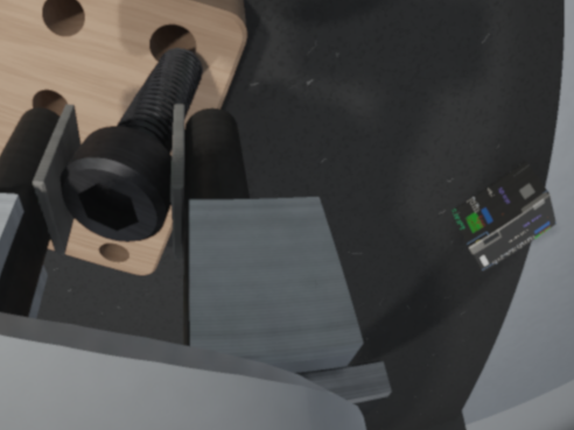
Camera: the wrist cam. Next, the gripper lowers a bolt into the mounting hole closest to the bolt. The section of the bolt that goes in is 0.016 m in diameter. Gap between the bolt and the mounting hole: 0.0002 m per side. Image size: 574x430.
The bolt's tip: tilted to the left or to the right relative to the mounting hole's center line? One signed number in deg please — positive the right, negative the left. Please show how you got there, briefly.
Tip at (181, 68)
50 mm back along its center line: (133, 158)
If it were straight, that would be at (160, 162)
The difference has a component of 26.6 px to the left
At about 4.15 px/mm, that's 26.6 / 4.15 = 6.4 mm
Its back end leans asin(6.4 / 50) = 7° that way, so its tip points to the right
Answer: 7
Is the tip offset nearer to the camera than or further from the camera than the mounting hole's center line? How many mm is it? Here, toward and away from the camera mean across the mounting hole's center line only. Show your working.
Tip at (181, 68), mounting hole at (172, 46)
Gap along the axis ≈ 3.4 mm
Pushed straight in, it lands at (182, 63)
Its miss has a component of 14.7 px further from the camera
Scale that way ≈ 2.62 px/mm
Offset = 14.7 / 2.62 = 5.6 mm
Answer: 5.6 mm further
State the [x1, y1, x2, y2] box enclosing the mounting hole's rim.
[149, 24, 196, 67]
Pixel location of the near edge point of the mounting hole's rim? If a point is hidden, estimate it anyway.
(178, 24)
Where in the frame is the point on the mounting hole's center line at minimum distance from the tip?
(171, 50)
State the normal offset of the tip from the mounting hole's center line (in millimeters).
7.3
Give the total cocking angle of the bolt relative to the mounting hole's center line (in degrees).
8
